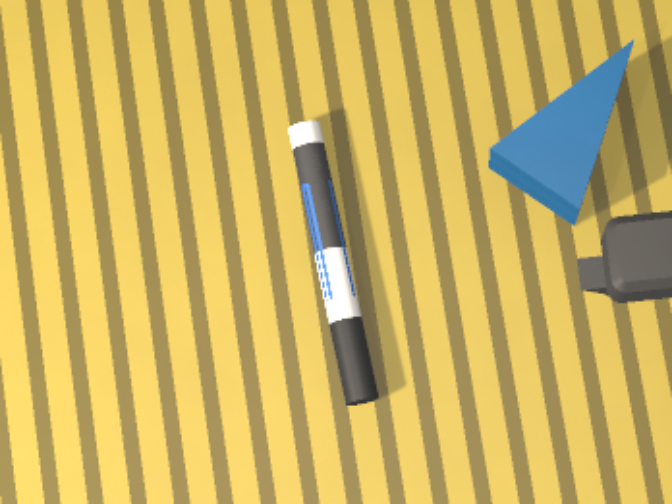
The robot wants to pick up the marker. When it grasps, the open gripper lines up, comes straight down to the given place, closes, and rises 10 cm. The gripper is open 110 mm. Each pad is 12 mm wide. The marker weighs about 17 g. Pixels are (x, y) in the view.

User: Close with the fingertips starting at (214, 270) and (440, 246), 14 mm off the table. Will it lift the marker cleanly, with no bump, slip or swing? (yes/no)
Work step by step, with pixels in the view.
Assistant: Way in: clear.
The fingers overlap it by 3 mm from their tips.
They meet a corner or a slope.
That's too steep for friction to hold.
Answer: no
